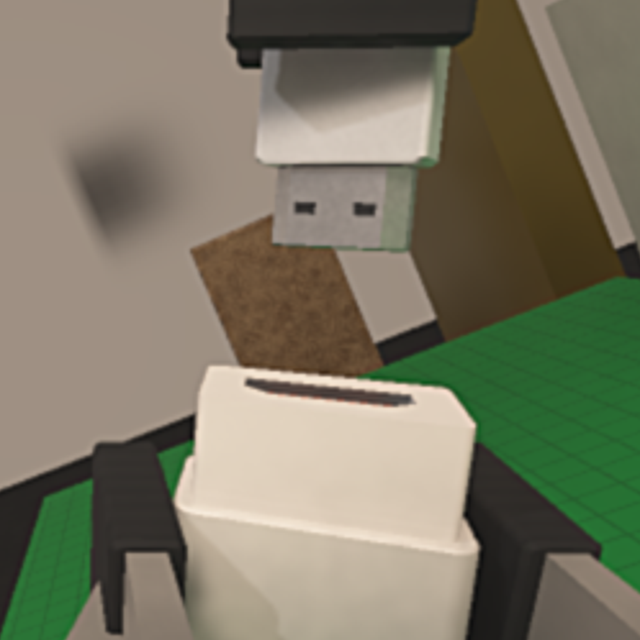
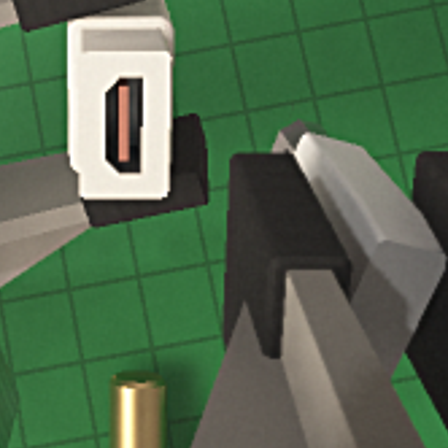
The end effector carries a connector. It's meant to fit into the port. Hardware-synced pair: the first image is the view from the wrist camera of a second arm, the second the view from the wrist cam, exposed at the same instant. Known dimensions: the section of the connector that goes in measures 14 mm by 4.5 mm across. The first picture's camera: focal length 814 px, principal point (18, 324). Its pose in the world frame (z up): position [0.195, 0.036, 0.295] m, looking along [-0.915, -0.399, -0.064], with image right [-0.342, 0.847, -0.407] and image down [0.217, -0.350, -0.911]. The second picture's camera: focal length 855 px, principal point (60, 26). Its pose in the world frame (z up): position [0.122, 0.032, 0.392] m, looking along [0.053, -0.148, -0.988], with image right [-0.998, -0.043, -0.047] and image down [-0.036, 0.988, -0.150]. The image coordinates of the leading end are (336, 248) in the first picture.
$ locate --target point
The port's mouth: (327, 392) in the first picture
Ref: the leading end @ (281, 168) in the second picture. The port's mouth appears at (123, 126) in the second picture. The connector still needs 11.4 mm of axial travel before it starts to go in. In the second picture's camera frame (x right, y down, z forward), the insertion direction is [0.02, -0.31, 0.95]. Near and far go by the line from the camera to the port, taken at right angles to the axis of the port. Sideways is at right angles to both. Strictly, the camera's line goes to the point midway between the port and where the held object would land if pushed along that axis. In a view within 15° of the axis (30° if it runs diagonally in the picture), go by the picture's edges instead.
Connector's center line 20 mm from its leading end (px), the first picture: (352, 61)
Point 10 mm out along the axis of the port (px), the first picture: (339, 284)
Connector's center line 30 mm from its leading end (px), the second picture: (379, 318)
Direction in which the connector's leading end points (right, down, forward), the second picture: [-0.05, -0.30, 0.95]
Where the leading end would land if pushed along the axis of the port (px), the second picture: (263, 129)
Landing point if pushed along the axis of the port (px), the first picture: (325, 349)
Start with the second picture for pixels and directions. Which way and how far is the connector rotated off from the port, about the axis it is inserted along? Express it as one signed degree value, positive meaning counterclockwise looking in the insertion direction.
-18°
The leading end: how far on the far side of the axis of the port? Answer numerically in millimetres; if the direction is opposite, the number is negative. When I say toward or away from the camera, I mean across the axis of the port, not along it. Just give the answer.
6.0
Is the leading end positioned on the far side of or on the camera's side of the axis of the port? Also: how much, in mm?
Far side, 6.0 mm
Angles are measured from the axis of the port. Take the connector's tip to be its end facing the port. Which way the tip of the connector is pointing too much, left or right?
It points too much to the left.
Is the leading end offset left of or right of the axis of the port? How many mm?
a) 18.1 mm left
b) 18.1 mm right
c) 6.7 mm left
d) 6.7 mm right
b
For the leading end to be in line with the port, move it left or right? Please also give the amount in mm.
Left, 18.1 mm
